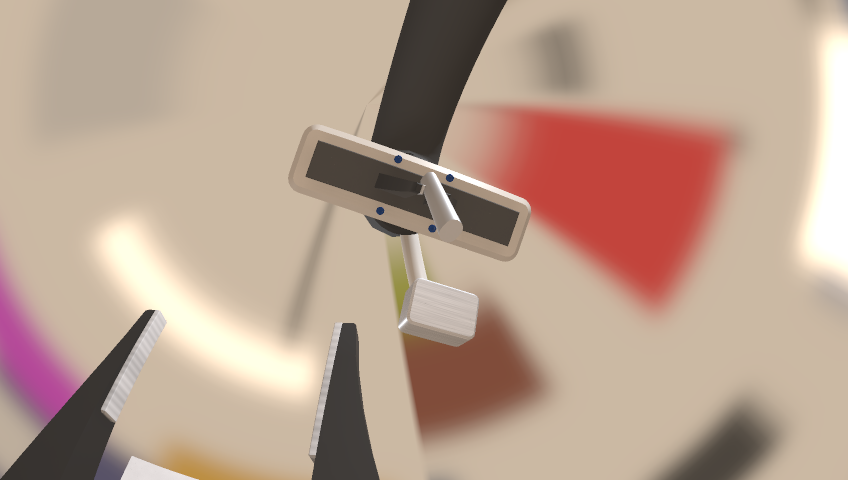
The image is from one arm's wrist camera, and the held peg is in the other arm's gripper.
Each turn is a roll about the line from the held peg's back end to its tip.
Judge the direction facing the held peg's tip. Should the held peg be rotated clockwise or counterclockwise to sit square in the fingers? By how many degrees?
Counterclockwise, 20.1 degrees
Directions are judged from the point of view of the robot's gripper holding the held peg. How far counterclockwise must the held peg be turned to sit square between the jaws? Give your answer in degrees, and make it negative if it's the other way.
-20.1
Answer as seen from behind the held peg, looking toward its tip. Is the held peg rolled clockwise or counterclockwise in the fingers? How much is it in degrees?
Counterclockwise, 20.1 degrees
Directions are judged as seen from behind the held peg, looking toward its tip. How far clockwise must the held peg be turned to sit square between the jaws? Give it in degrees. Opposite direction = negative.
+20.1
